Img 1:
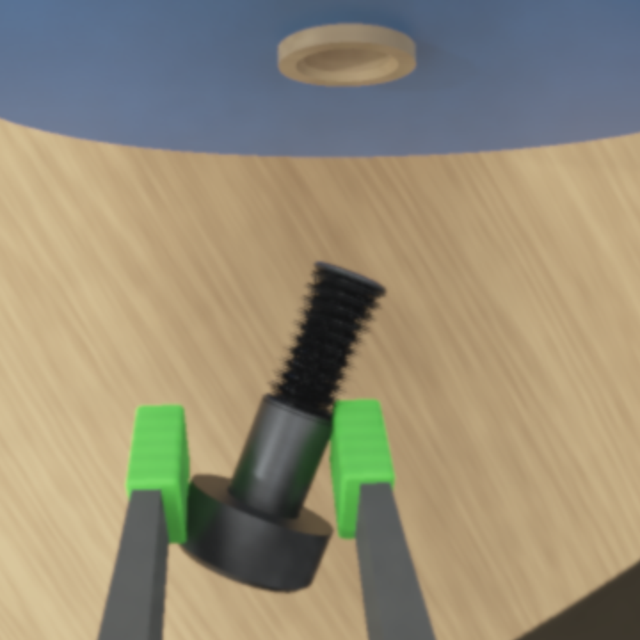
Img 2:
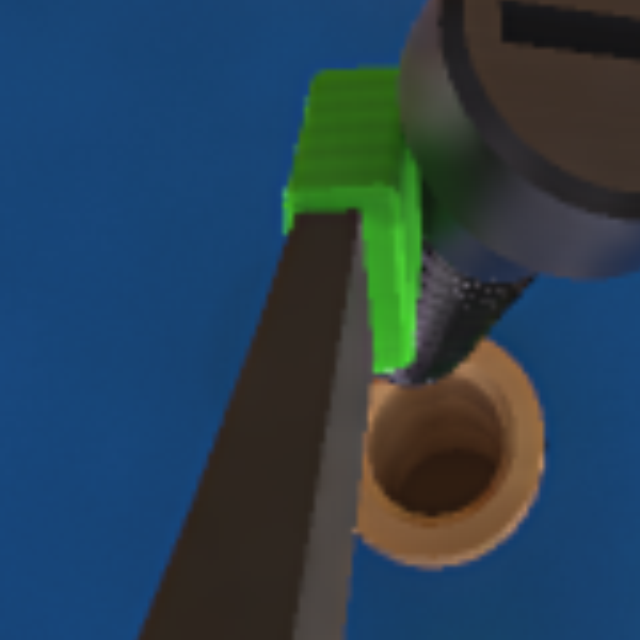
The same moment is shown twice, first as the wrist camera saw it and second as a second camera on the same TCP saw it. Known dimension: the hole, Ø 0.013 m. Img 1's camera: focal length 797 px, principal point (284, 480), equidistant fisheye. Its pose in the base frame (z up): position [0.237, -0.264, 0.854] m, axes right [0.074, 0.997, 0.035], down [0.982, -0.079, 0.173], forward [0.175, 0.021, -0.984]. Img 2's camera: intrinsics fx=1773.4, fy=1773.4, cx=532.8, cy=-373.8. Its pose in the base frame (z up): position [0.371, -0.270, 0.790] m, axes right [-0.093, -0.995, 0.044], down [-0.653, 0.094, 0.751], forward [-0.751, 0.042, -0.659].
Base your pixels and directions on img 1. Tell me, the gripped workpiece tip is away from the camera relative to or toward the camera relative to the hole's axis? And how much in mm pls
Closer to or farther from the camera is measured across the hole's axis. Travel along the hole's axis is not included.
0.2 mm toward
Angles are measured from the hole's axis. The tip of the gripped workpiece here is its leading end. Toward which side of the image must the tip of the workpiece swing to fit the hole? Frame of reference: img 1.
Left
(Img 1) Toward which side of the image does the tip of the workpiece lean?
Right
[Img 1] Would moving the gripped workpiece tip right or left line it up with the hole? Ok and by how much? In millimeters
0.3 mm right
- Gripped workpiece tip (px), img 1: (351, 275)
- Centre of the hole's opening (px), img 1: (347, 65)
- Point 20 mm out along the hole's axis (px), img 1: (351, 191)
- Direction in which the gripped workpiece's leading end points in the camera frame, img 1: [0.36, -0.92, -0.16]
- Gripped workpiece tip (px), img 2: (405, 314)
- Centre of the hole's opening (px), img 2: (434, 438)
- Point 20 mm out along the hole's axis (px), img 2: (415, 365)
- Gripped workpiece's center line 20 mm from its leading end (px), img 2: (484, 211)
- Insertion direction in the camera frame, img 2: [0.04, 0.66, 0.75]
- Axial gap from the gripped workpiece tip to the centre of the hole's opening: 32.5 mm
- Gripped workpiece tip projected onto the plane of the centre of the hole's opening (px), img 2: (438, 440)
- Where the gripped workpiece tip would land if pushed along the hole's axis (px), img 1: (344, 65)
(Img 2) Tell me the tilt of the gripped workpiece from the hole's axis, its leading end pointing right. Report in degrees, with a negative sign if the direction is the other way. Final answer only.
-22
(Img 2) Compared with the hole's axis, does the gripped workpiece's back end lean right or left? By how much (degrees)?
22° right
